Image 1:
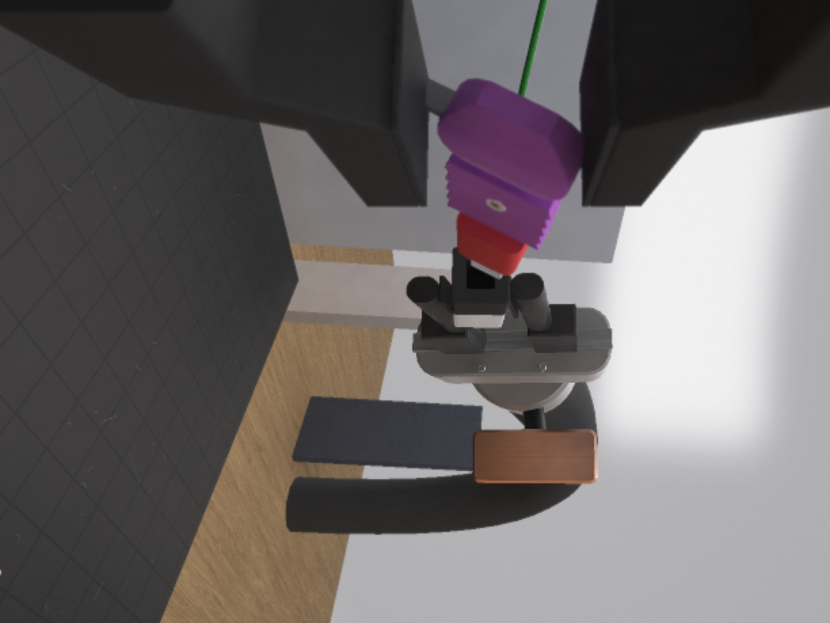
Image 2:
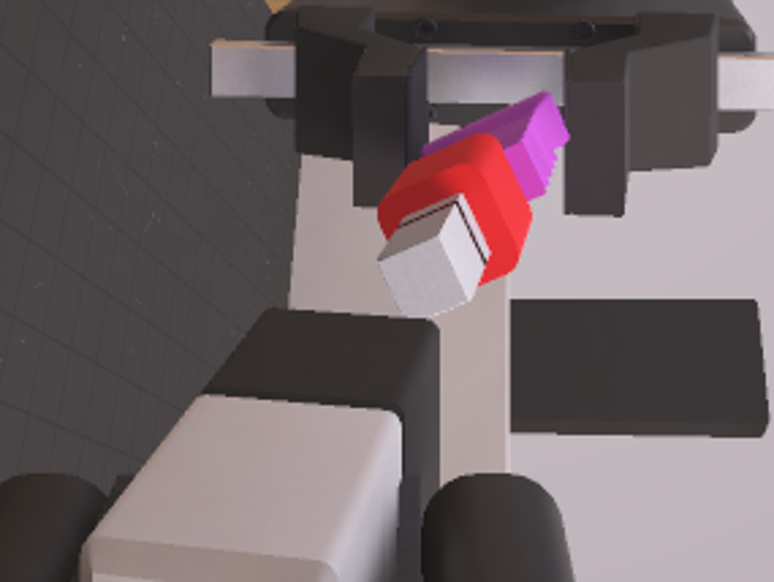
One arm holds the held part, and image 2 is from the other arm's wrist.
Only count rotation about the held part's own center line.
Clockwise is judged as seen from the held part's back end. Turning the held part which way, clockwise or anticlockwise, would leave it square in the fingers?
Anticlockwise
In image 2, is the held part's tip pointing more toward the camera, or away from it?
Toward
